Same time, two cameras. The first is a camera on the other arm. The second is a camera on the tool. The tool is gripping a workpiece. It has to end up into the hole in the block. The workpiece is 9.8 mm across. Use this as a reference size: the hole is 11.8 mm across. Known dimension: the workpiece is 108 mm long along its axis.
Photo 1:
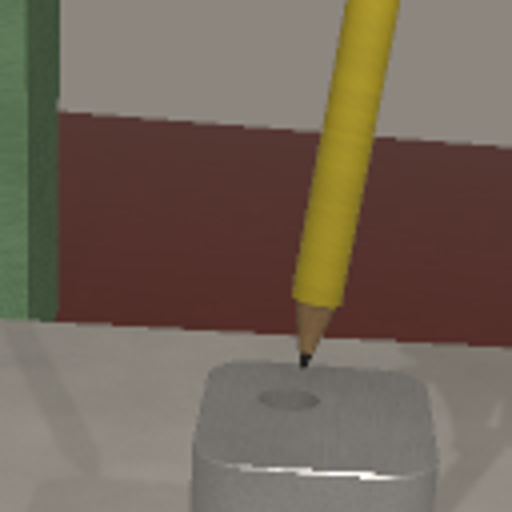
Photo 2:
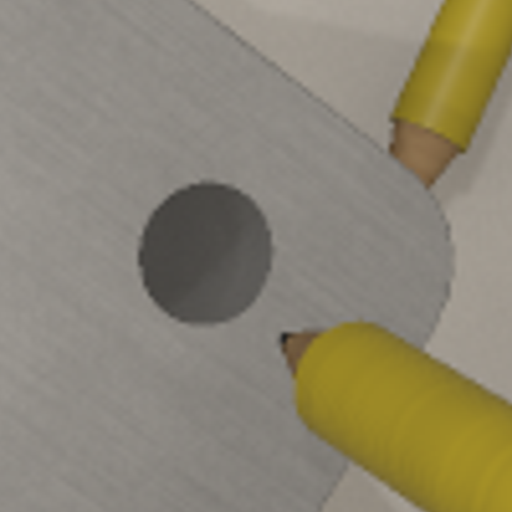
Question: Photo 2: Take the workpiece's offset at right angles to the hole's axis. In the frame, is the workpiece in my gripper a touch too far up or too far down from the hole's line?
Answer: down
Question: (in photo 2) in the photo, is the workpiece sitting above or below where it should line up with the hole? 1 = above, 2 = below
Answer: 2
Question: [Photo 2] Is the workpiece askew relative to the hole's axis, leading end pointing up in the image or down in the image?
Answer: up
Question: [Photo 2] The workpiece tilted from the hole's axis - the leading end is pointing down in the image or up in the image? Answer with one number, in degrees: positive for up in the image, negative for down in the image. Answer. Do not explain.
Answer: 8
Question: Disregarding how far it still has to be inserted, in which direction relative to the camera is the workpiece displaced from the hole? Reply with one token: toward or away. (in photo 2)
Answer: away
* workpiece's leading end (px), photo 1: (303, 368)
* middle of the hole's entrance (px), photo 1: (288, 399)
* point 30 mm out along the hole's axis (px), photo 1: (298, 246)
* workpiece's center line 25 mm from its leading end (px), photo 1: (326, 243)
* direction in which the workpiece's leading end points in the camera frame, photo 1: [-0.22, 0.93, 0.31]
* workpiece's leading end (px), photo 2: (284, 338)
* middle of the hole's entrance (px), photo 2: (206, 254)
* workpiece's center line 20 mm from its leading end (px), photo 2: (384, 403)
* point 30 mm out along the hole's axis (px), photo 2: (360, 288)
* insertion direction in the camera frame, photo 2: [-0.47, 0.00, 0.88]
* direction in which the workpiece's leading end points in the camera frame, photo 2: [-0.45, -0.14, 0.88]
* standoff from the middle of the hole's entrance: 3.4 mm
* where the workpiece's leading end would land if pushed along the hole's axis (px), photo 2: (267, 334)
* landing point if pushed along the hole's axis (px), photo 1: (302, 385)
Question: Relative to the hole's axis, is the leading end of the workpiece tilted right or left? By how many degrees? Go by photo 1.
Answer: left, 7°
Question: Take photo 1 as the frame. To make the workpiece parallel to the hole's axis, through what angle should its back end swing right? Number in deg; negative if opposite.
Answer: -7
